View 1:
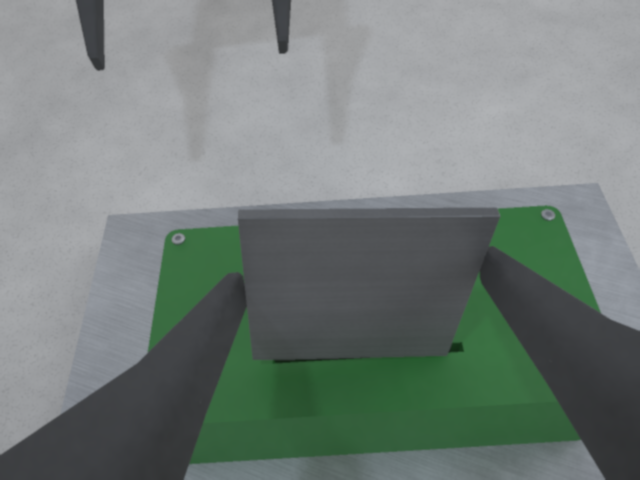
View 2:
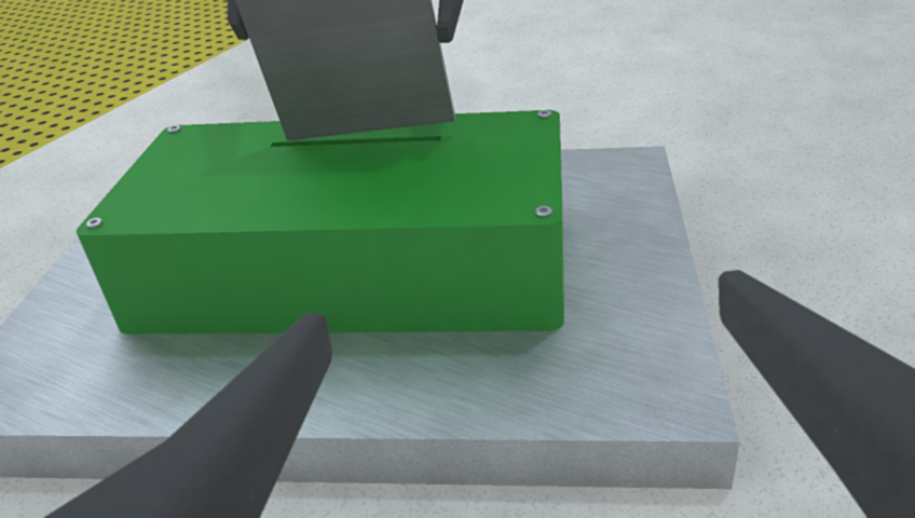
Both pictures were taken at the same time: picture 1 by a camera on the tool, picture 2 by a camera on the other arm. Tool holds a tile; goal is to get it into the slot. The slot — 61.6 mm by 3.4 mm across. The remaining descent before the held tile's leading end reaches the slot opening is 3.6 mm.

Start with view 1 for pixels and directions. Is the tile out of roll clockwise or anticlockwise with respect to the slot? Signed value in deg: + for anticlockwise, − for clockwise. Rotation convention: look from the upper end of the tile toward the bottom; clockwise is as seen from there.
0

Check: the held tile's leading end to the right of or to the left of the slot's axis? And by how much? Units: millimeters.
5.6 mm left

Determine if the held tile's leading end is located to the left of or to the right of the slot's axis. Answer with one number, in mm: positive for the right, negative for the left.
-5.6

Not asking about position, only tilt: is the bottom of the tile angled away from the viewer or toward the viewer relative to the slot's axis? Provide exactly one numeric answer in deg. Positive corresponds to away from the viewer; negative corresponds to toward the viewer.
-5

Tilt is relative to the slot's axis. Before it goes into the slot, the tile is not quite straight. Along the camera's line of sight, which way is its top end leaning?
Away from the camera

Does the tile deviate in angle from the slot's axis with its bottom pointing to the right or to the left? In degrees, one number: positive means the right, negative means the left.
-4

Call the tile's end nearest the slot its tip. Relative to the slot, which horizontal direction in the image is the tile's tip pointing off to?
Left

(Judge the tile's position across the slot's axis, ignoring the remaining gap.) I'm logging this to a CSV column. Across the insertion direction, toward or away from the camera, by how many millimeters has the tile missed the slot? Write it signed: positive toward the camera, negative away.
2.3

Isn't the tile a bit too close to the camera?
Yes

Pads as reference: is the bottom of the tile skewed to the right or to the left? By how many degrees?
9° left
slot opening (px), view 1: (367, 352)
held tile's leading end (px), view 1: (350, 353)
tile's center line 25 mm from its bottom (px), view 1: (356, 308)
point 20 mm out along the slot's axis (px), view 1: (369, 322)
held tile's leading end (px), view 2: (370, 129)
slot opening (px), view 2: (354, 141)
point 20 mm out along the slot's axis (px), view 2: (345, 88)
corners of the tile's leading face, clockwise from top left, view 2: (289, 136), (455, 117), (455, 121), (287, 141)
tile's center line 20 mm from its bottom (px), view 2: (355, 78)
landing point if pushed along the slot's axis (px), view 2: (371, 138)
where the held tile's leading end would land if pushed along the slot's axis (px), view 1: (350, 359)

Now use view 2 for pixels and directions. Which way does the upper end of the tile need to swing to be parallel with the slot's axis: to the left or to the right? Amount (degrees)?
6° right

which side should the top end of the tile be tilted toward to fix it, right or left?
right
